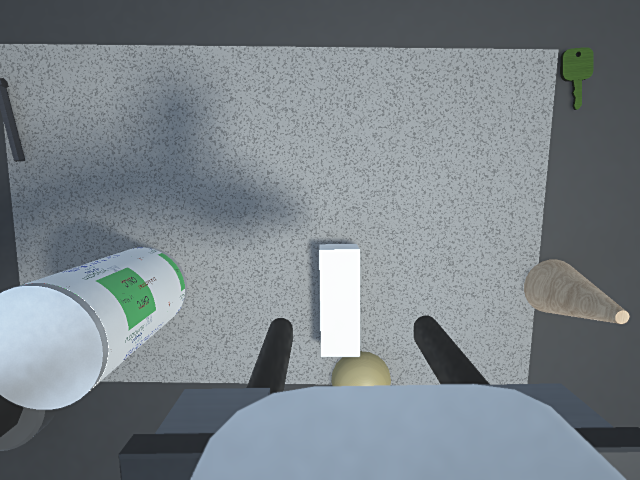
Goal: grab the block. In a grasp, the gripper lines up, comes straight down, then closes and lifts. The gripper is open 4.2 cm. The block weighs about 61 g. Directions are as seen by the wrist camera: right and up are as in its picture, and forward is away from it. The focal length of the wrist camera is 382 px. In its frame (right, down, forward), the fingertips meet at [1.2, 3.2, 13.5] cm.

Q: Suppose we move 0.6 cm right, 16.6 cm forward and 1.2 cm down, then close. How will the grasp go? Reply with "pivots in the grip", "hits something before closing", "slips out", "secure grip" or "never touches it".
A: secure grip

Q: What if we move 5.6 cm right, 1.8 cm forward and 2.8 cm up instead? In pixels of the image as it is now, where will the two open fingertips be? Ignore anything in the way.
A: [435, 250] and [540, 248]

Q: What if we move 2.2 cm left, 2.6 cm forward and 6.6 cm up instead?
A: [244, 159] and [344, 157]

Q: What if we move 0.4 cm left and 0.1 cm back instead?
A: [281, 332] and [401, 330]

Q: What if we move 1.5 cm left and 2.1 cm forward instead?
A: [260, 319] and [363, 317]
